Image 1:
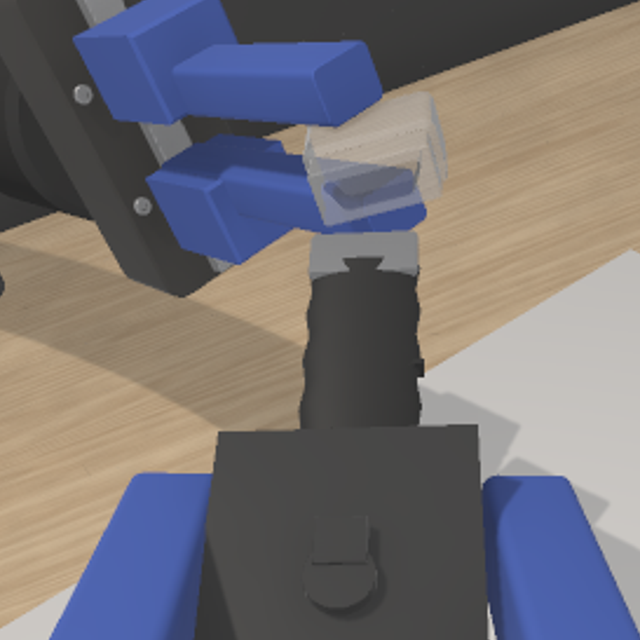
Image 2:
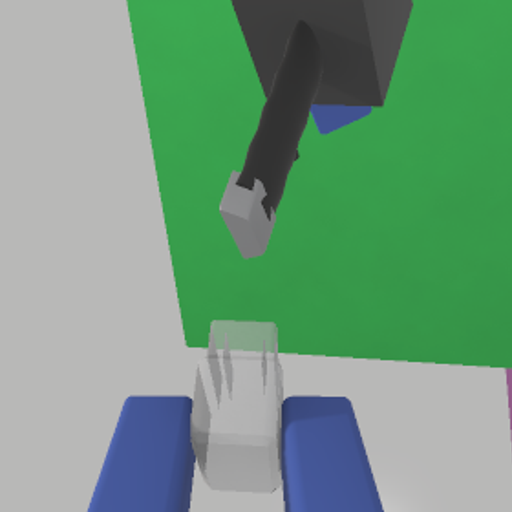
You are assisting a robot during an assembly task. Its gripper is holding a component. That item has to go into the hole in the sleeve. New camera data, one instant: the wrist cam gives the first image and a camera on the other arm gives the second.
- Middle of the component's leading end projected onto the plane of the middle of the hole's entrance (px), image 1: (368,174)
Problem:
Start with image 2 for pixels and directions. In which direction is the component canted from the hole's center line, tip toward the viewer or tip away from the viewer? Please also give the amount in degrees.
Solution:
5 deg away
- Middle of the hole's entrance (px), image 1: (375,187)
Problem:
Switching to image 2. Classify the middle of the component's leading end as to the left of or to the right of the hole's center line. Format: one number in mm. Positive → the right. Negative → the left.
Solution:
-3.0
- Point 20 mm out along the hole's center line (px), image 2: (255,265)
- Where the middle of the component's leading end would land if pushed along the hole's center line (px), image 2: (232,350)
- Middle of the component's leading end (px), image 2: (243,236)
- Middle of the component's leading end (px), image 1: (365,244)
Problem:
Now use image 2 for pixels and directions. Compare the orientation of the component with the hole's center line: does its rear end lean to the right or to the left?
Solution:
Right
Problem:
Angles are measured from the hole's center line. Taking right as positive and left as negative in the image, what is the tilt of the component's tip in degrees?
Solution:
-12°
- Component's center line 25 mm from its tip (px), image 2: (277,141)
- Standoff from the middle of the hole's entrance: 26.8 mm
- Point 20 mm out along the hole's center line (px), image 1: (373,238)
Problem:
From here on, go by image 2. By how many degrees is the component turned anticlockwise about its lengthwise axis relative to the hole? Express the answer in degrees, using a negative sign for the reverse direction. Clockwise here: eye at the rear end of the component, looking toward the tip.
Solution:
-12
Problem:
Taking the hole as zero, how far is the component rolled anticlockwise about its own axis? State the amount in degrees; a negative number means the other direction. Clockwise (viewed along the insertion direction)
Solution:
-12
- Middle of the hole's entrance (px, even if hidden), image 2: (247,351)
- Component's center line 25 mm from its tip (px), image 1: (361,352)
